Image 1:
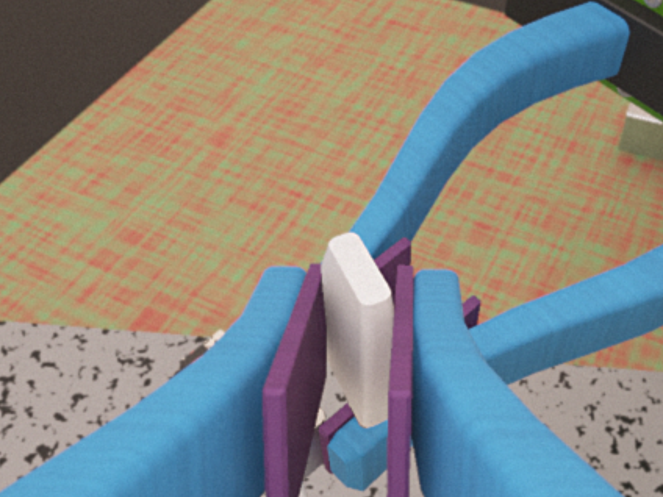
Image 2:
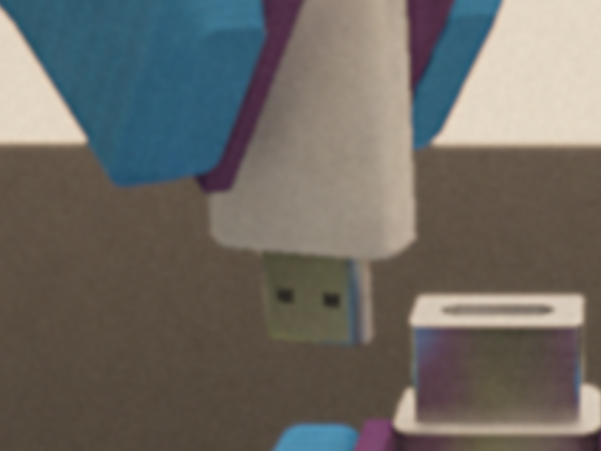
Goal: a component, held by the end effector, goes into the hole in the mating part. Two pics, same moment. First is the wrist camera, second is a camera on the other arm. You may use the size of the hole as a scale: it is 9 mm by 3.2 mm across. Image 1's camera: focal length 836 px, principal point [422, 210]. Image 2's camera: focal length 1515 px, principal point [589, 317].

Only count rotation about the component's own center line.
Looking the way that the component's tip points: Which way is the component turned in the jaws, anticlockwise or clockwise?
anticlockwise
